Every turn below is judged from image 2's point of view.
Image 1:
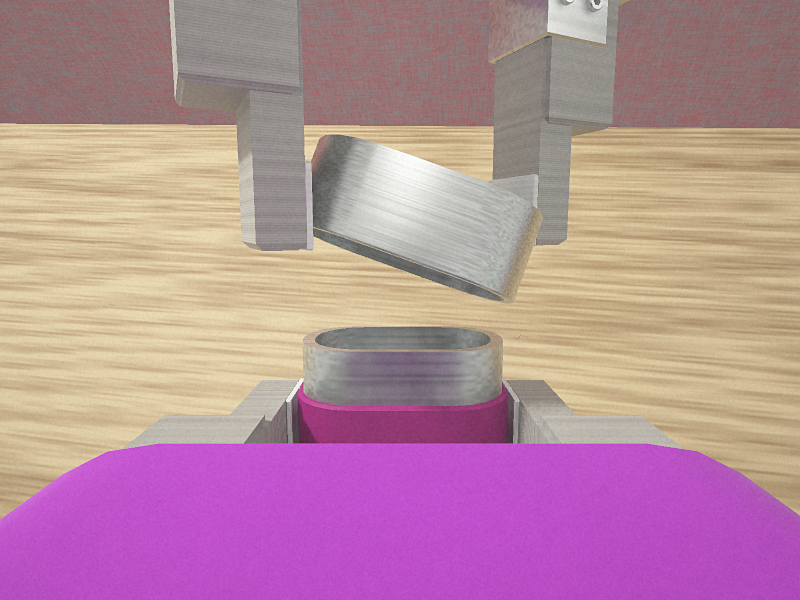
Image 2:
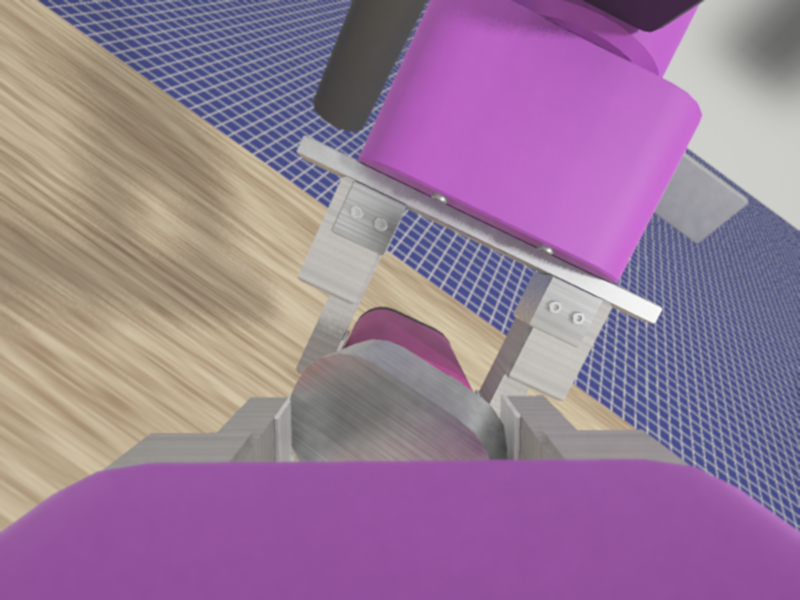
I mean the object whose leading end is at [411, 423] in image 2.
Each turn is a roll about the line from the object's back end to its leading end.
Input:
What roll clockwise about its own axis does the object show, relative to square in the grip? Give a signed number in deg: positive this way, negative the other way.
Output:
28
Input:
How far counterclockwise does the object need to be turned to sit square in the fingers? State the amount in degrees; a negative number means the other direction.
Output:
28
